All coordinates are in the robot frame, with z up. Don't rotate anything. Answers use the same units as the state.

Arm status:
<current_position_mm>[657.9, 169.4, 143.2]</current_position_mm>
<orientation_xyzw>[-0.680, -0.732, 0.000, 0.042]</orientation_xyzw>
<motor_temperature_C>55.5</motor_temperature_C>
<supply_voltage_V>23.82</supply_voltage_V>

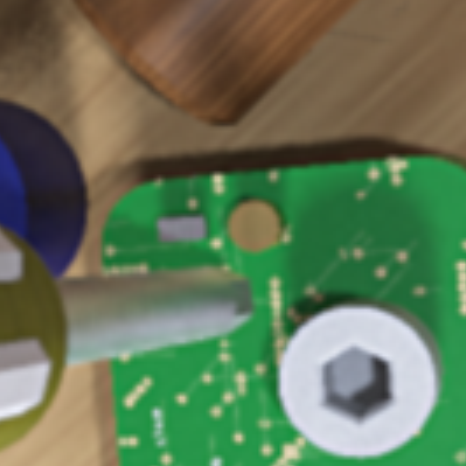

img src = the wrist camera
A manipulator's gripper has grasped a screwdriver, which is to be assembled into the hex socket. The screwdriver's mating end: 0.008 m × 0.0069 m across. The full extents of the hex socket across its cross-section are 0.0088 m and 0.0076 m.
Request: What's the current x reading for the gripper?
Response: 657.9
